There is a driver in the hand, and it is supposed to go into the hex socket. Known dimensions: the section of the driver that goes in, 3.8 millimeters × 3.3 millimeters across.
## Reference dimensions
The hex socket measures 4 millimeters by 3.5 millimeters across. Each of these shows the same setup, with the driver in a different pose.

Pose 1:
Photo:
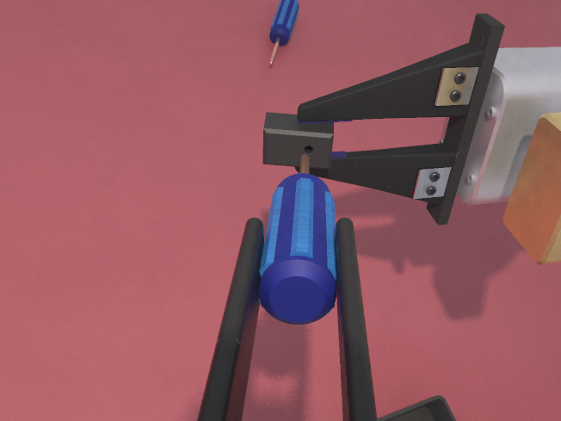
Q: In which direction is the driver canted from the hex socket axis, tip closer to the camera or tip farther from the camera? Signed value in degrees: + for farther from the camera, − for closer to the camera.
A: 11
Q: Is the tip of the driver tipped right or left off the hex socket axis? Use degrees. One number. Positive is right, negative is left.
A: 0
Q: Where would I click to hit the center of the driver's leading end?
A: (305, 157)
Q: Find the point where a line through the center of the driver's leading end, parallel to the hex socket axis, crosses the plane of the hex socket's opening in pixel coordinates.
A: (305, 149)
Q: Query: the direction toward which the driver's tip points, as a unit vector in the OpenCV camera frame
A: [0.00, -0.48, 0.88]

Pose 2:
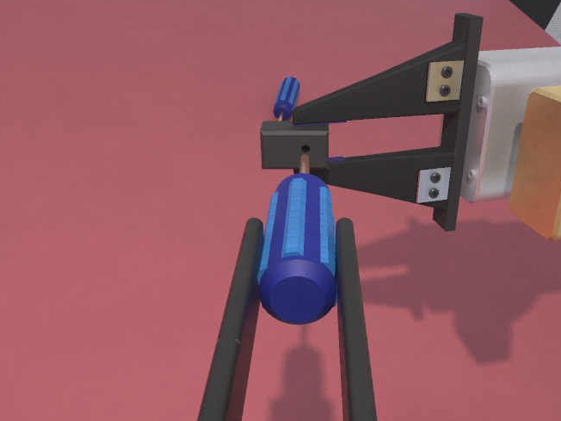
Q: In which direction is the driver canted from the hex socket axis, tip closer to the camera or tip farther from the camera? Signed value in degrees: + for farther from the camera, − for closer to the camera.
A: 0
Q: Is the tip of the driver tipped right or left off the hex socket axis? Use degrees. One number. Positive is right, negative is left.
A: 0
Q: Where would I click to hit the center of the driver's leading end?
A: (305, 157)
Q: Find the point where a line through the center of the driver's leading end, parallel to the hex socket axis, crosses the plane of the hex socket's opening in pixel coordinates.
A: (305, 149)
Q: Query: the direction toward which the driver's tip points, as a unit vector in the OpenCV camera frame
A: [0.00, -0.48, 0.88]

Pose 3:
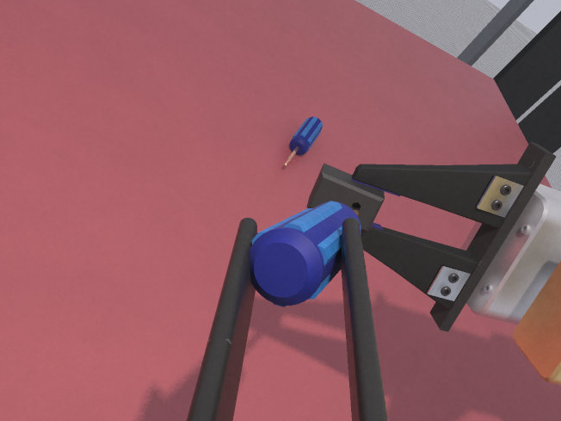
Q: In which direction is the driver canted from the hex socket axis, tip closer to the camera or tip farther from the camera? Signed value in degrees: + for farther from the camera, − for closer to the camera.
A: 13
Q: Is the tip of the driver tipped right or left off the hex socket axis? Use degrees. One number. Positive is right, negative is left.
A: 10
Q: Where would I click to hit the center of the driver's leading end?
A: (354, 213)
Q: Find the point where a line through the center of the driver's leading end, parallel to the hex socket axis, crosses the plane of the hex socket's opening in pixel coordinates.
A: (354, 209)
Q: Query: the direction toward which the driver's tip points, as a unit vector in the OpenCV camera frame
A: [0.24, -0.19, 0.95]

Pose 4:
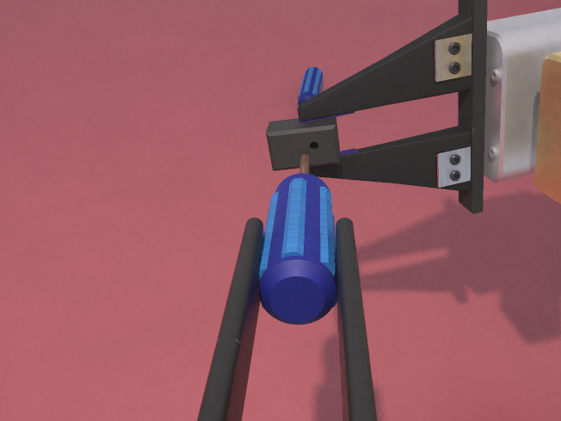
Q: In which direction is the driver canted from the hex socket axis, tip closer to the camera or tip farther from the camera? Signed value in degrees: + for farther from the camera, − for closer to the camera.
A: 2
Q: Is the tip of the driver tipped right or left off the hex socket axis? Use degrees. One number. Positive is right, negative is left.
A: -2
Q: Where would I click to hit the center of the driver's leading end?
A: (305, 157)
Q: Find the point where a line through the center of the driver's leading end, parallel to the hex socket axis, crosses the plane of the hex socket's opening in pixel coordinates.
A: (305, 153)
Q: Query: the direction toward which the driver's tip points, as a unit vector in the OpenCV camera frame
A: [0.00, -0.48, 0.88]

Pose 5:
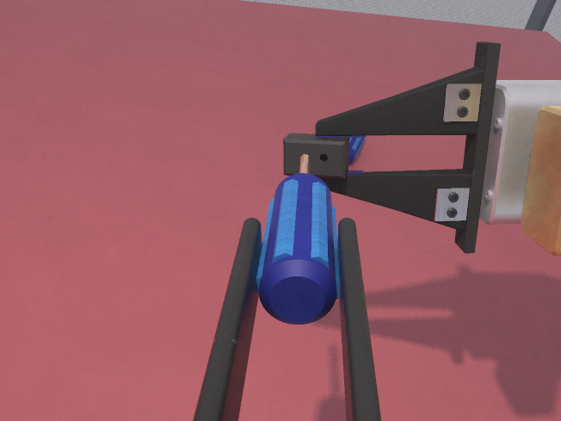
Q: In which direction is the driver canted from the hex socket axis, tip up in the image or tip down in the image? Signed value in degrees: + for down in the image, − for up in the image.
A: -7
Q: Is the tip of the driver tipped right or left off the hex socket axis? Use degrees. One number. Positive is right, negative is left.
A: -10
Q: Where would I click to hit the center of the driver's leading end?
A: (305, 157)
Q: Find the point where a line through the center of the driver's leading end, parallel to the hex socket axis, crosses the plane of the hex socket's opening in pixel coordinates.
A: (316, 144)
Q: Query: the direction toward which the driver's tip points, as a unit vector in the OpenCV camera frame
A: [0.00, -0.48, 0.88]

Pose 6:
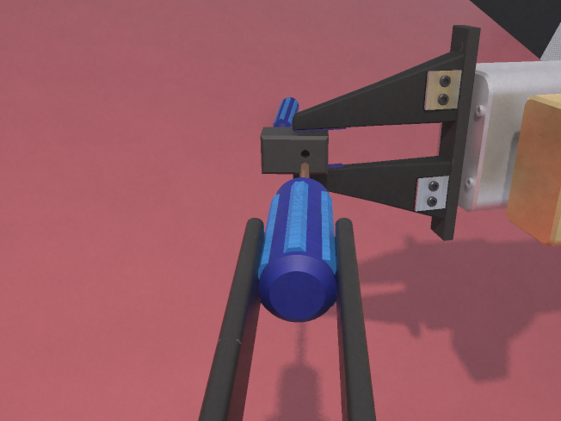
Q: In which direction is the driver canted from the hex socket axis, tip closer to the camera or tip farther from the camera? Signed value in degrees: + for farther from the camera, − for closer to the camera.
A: 0
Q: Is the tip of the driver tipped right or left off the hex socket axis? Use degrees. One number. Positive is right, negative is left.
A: 0
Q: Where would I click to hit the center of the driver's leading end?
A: (305, 166)
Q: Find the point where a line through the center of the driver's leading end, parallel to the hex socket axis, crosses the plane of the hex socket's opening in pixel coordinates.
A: (305, 158)
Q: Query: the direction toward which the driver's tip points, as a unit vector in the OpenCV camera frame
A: [0.00, -0.44, 0.90]

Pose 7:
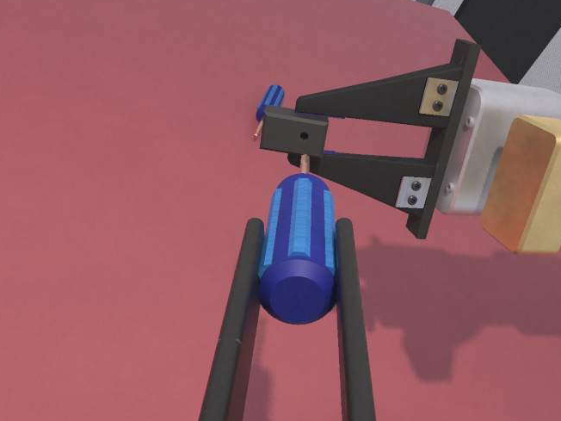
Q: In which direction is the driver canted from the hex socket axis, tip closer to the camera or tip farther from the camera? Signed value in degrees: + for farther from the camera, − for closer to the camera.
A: -2
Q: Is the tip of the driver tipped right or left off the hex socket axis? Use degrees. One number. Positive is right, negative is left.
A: 1
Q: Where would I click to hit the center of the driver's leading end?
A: (305, 157)
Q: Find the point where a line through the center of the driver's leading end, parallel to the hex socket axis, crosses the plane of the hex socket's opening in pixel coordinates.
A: (305, 140)
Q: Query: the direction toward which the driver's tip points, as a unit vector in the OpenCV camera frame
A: [0.00, -0.48, 0.88]

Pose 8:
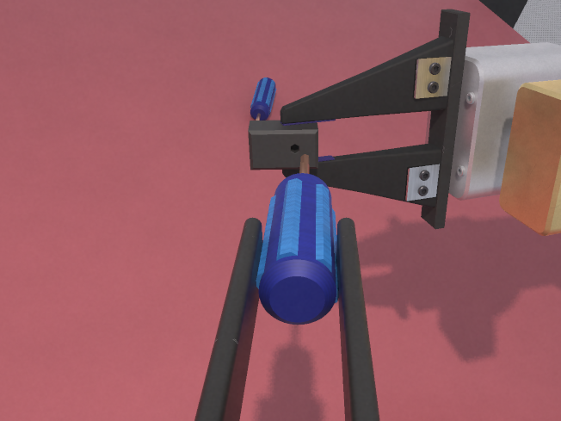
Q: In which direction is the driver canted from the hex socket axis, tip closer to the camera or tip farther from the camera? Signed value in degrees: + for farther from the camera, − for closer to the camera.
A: 0
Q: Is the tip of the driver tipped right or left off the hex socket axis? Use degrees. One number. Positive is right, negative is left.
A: 3
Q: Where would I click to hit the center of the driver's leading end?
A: (305, 157)
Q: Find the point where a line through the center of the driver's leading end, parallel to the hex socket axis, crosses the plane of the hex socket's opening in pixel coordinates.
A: (304, 152)
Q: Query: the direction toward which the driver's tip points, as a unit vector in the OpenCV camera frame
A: [0.00, -0.48, 0.88]
